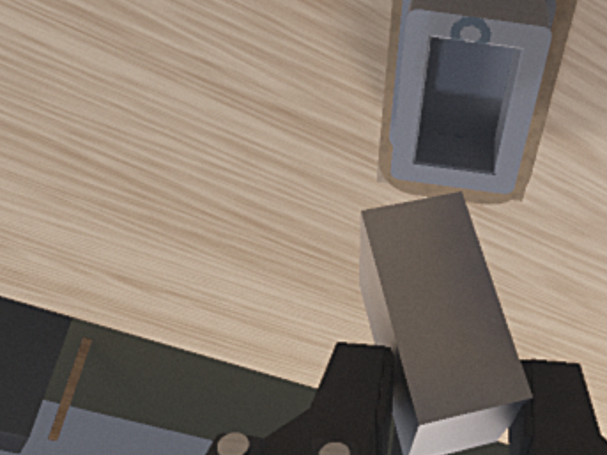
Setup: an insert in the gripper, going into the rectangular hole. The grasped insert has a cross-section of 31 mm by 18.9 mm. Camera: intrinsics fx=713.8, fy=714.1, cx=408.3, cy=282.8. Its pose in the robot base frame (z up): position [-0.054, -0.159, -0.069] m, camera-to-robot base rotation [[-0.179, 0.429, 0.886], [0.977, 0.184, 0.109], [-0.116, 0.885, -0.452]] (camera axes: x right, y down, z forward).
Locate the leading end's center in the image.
(406, 241)

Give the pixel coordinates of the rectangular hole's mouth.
(464, 109)

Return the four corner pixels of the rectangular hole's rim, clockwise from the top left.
(430, 37), (521, 50), (494, 173), (414, 162)

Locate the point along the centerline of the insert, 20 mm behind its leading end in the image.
(433, 332)

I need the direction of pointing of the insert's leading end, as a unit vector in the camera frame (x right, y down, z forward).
[-0.26, -0.88, 0.39]

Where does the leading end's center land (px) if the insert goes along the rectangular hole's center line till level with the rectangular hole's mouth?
(420, 139)

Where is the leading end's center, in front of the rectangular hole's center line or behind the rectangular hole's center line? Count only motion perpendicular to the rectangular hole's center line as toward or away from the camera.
behind

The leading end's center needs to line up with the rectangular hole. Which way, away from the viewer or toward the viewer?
toward

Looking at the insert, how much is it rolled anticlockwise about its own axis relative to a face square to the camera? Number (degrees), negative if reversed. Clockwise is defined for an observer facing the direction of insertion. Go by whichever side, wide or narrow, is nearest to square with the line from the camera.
-12

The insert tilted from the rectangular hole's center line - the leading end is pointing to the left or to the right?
left

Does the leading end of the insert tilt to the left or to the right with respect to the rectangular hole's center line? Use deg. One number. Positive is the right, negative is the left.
-21

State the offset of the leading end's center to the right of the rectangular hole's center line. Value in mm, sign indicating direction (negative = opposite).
-10

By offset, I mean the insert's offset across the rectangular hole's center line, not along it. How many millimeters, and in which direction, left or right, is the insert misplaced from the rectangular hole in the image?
10 mm, left

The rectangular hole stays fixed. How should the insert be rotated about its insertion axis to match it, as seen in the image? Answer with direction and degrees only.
clockwise 4 degrees

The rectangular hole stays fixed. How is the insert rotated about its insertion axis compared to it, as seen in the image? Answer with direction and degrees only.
counterclockwise 4 degrees

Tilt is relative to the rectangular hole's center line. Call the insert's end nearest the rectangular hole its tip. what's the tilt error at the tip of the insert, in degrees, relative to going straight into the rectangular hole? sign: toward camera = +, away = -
+23°

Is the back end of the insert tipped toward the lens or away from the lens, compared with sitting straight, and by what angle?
Away from the lens, 23°

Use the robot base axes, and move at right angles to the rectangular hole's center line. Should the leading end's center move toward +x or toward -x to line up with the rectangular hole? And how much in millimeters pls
10 mm -x

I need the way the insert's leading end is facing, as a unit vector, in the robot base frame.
[0.02, -0.37, -0.93]

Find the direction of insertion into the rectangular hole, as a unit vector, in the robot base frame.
[0.35, 0.04, -0.94]
